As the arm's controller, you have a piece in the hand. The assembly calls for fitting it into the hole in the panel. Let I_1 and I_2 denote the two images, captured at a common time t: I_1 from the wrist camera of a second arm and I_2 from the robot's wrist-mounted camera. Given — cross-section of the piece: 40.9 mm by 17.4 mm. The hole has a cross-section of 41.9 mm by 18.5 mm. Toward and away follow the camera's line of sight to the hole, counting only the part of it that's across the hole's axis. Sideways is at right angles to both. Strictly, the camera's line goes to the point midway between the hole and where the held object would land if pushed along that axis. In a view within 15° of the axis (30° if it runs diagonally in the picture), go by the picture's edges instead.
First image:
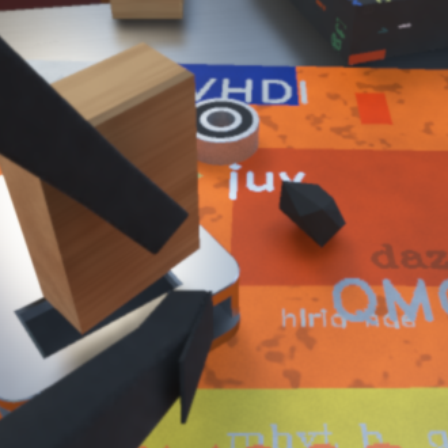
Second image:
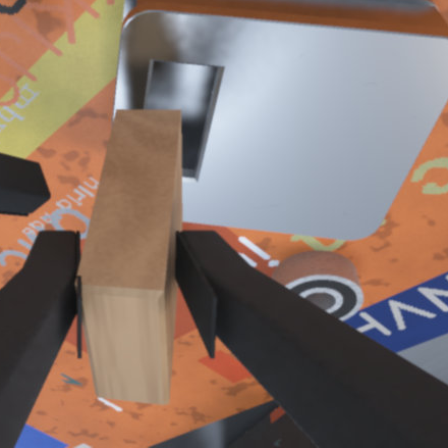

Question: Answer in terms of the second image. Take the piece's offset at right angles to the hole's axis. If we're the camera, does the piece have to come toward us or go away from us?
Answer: toward us

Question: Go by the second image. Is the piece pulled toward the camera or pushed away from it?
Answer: pushed

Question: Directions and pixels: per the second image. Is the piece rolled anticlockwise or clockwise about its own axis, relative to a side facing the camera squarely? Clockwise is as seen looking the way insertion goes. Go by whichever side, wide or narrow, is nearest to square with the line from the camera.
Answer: anticlockwise

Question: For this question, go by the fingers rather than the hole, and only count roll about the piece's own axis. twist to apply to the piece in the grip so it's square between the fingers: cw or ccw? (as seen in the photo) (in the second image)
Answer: cw

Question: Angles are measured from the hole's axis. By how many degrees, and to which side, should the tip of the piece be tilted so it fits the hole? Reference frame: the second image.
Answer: 4° to the left

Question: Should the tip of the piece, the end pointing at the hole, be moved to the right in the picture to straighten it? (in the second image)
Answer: No

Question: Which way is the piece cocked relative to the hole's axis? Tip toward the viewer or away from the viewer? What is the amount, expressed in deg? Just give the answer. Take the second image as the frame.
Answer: 1 deg away

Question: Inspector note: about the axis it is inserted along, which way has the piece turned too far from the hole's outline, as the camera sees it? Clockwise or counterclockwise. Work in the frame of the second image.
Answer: counterclockwise

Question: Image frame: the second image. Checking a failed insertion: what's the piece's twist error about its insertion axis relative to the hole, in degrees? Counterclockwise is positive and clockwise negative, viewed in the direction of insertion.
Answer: 9°
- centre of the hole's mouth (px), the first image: (100, 297)
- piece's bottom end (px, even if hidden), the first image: (125, 273)
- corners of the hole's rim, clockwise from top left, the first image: (18, 311), (147, 248), (179, 283), (45, 355)
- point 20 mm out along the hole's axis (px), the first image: (89, 250)
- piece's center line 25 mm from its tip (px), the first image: (114, 212)
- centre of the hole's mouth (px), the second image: (175, 125)
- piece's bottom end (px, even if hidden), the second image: (151, 165)
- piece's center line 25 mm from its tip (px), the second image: (143, 227)
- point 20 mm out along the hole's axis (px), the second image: (176, 170)
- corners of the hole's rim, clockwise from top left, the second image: (153, 62), (220, 69), (194, 180), (137, 174)
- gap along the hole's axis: 11.7 mm
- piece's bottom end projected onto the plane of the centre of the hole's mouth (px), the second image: (152, 139)
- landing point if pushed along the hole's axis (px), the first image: (130, 300)
